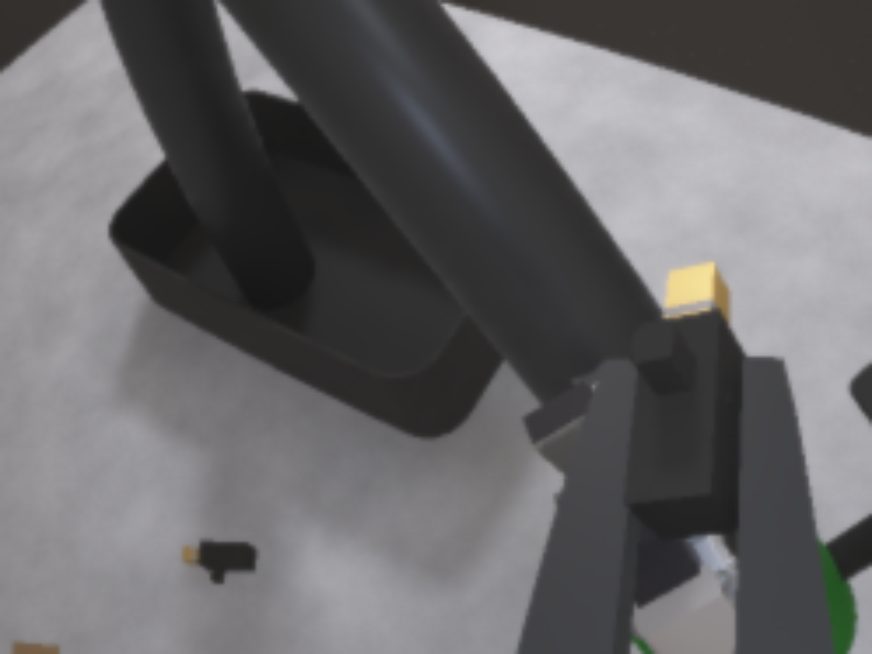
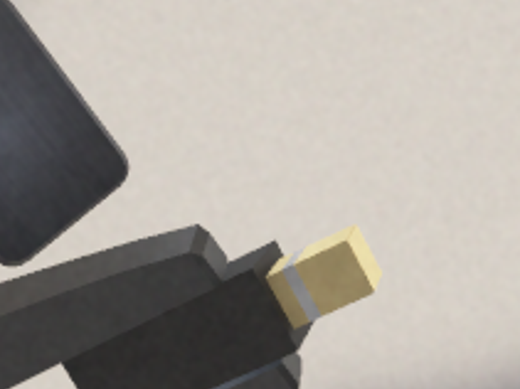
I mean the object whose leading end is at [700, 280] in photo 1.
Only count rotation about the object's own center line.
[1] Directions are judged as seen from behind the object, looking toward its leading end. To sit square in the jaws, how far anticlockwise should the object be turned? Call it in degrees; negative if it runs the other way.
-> -16
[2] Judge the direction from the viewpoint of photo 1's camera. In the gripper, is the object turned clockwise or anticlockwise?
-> anticlockwise
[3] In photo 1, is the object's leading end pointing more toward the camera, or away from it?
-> away
